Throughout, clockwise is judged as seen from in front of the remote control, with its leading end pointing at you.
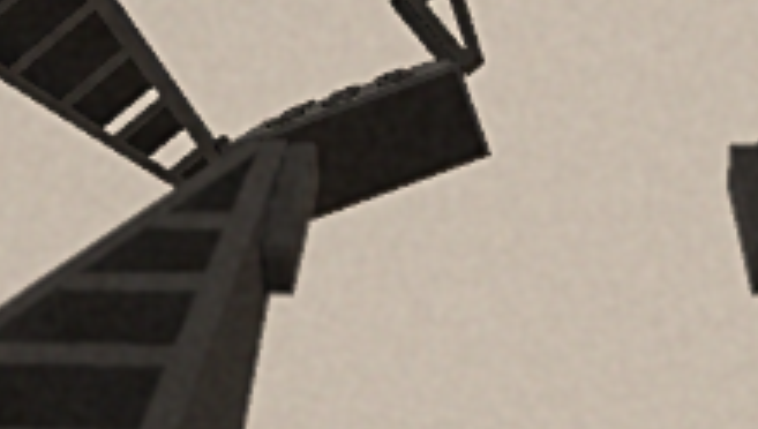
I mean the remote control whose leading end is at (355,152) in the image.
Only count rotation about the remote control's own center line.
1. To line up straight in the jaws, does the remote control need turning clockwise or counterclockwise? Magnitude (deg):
counterclockwise, 19°
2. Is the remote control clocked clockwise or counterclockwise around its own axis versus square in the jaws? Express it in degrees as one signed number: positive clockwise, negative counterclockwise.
19
